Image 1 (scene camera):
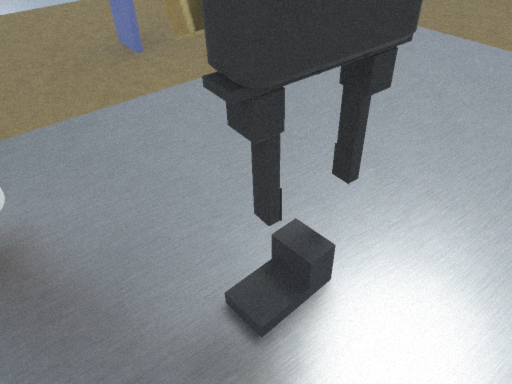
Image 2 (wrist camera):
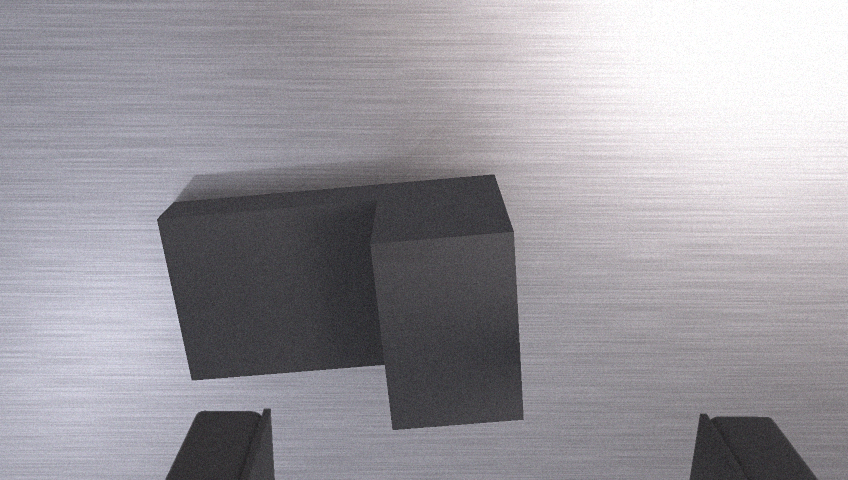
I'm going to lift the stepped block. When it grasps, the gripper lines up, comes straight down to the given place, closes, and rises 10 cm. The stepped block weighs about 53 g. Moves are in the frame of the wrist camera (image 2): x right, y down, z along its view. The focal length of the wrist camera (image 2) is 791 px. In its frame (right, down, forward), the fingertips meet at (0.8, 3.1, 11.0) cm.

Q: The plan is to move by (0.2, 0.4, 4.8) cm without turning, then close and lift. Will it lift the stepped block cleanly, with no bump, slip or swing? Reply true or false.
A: true
